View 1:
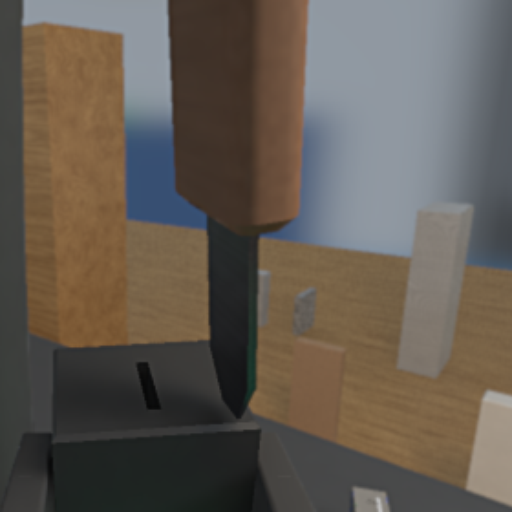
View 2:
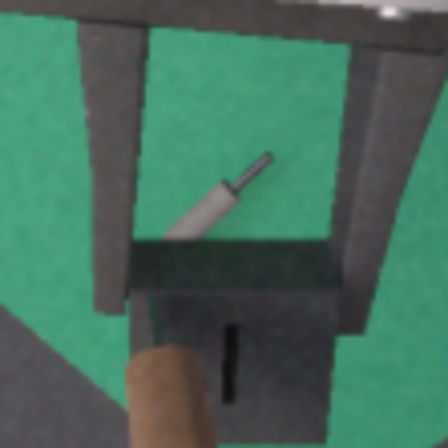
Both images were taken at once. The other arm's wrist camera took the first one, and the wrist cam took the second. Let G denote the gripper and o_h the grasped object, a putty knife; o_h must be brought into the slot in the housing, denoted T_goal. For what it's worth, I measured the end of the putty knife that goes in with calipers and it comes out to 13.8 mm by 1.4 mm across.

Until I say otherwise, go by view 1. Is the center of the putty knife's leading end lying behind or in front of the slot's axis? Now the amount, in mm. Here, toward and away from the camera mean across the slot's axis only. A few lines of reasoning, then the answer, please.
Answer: View 1: tip at (231, 408), slot at (147, 384)
View 2: tip at (154, 312), slot at (230, 366)
Let g be the gap along the axis, d the offset away from view 1's camera, and s the offset to the right in view 1
s ≈ 13.9 mm
In view 1 it looks -3.5 mm out along the axis: 0.84 g + 0.54 d - 0.05 s = -3.5
In view 2 it looks -9.5 mm out along the axis: 0.47 g + 0.82 d - 0.31 s = -9.5
Solving: g = 1.2 mm, d = -7.0 mm
=> in front, 7.0 mm
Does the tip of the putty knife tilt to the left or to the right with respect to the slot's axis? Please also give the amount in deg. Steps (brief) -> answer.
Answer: Tip at (231, 408)
50 mm back along its center line: (230, 74)
If it were straight, that would be at (258, 72)
The difference has a component of 28.2 px to the left
At about 8.23 px/mm, that's 28.2 / 8.23 = 3.4 mm
Its back end leans asin(3.4 / 50) = 4° that way, so its tip points to the right
=> right, 4 degrees
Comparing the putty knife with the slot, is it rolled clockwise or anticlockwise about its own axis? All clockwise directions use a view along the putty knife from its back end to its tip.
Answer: anticlockwise
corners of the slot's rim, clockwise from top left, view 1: (135, 362), (147, 361), (161, 409), (147, 410)
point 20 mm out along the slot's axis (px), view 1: (148, 277)
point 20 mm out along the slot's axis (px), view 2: (236, 431)
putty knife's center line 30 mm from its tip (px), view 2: (169, 409)
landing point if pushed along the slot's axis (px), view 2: (154, 309)
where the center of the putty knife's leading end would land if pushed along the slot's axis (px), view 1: (231, 414)
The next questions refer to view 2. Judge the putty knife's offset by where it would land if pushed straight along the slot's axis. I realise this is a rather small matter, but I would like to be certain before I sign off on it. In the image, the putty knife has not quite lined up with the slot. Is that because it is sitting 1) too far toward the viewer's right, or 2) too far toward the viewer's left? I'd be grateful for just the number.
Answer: 2
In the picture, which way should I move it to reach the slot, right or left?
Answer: right
